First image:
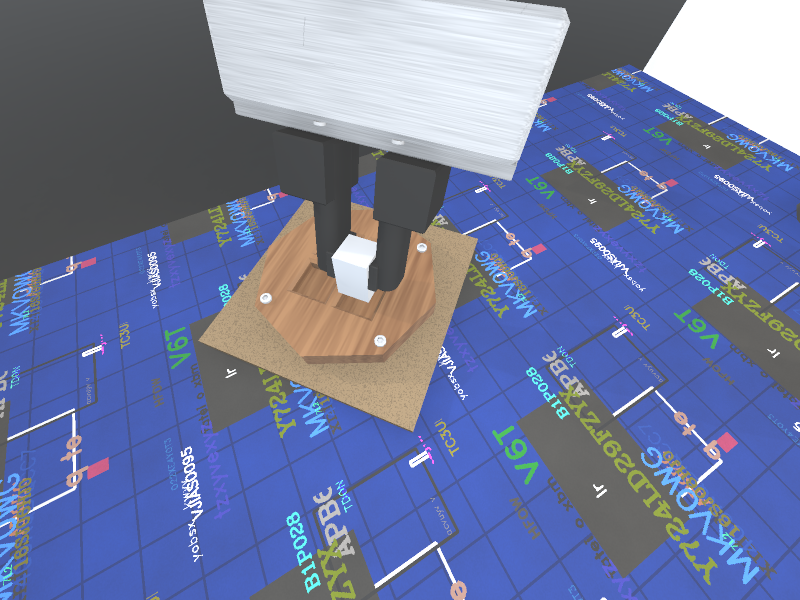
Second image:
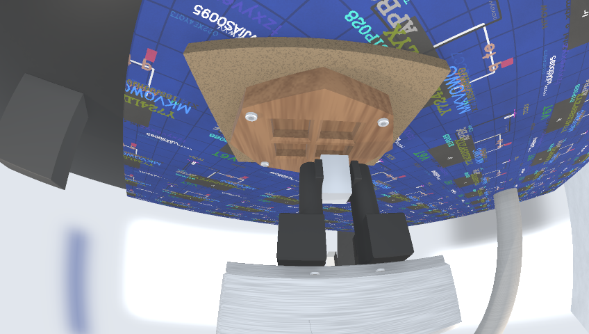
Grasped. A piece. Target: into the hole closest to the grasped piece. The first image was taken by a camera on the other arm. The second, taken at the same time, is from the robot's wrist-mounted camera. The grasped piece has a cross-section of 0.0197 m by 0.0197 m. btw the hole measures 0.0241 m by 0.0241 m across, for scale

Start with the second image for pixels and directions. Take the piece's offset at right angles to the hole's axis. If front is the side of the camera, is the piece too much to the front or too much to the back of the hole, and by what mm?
Too much to the front, 2.3 mm.
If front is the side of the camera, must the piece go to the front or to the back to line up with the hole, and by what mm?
To the back, 2.3 mm.
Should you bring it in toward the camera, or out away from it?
Out away from it
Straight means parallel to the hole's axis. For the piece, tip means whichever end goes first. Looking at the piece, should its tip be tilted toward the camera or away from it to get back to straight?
toward
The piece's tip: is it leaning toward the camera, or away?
away
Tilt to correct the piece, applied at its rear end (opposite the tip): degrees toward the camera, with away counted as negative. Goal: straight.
-8°
